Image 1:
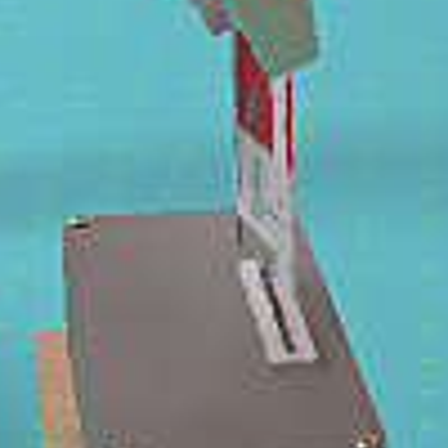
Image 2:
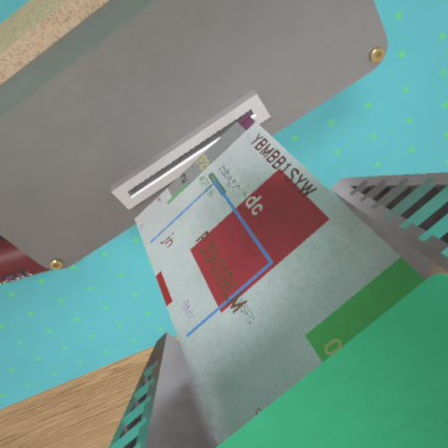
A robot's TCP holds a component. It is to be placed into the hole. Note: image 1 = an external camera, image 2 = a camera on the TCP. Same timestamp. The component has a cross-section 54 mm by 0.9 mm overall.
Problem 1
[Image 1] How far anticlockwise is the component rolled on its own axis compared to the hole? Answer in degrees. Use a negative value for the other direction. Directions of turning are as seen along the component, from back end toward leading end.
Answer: 7

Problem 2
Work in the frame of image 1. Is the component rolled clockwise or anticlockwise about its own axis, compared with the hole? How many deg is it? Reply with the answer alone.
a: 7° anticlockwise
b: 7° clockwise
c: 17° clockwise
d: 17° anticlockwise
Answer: a

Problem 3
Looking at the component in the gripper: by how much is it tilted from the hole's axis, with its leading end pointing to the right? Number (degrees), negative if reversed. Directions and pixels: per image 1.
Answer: 1

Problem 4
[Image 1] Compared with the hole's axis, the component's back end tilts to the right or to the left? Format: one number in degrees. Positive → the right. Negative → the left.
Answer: -1

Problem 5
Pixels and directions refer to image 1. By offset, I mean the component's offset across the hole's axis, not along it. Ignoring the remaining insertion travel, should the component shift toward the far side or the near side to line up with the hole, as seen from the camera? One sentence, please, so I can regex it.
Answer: It should shift toward the far side.

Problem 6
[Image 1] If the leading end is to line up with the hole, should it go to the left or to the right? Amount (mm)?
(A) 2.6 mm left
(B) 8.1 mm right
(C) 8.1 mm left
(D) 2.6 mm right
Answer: D

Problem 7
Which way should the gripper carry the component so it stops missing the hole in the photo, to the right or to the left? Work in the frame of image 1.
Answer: It should carry it to the right.

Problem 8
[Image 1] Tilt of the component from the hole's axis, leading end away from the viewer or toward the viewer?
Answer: Toward
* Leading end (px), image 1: [266, 270]
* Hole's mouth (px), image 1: [277, 308]
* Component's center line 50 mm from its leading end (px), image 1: [259, 77]
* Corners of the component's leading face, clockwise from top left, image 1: [239, 245], [242, 245], [295, 297], [291, 297]
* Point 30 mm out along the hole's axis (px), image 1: [275, 199]
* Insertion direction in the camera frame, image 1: [0.04, 0.90, 0.43]
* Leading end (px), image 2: [189, 167]
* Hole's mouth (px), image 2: [189, 155]
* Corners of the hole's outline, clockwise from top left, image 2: [127, 192], [251, 110], [254, 114], [131, 196]
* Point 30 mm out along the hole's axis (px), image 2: [208, 203]
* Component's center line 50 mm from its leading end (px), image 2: [246, 256]
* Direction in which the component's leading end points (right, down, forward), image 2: [-0.28, -0.50, 0.82]
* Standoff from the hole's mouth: 11.1 mm
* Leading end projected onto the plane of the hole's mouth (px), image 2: [183, 151]
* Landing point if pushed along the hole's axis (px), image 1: [266, 310]

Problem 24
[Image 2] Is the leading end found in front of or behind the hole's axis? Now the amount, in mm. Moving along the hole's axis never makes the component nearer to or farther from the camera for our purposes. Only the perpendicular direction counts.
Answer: In front, 2.4 mm
